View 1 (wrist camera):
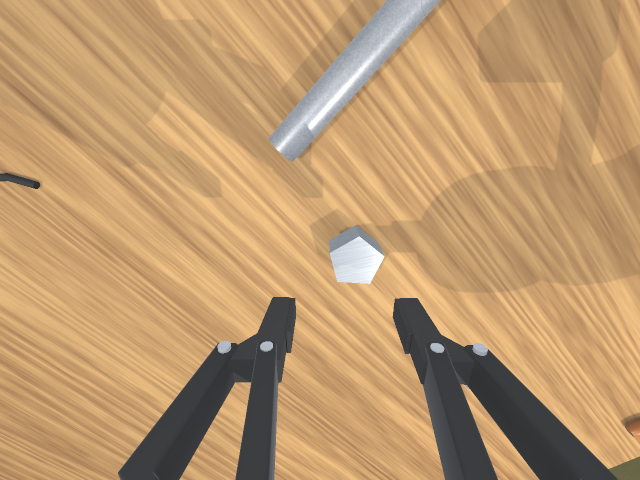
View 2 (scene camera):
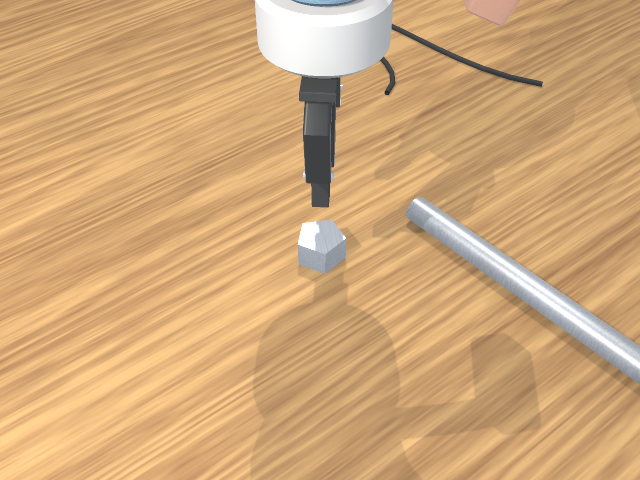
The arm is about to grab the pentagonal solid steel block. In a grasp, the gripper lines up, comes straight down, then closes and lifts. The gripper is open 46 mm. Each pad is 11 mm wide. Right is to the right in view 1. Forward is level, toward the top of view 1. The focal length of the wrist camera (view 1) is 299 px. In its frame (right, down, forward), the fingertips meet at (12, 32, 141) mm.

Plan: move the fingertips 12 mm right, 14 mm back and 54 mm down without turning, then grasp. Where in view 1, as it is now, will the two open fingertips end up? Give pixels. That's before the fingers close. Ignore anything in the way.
(321, 276) and (391, 276)

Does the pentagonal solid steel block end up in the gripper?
Yes.
